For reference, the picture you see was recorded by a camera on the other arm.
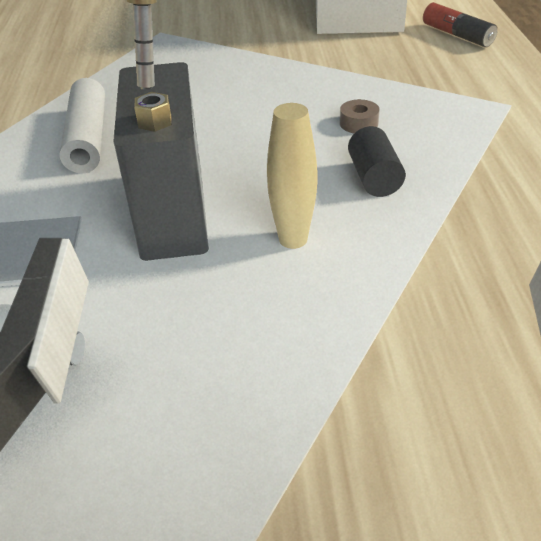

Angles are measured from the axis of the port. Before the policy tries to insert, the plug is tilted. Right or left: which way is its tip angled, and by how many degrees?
Left, 7 degrees

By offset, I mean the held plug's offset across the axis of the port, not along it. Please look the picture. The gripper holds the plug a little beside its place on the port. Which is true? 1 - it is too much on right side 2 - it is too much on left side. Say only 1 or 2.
2

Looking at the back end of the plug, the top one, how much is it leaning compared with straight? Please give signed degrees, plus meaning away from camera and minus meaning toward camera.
+10°

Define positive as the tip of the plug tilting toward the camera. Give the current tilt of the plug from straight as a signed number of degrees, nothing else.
10

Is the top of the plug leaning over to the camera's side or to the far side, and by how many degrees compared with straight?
To the far side, 10 degrees.
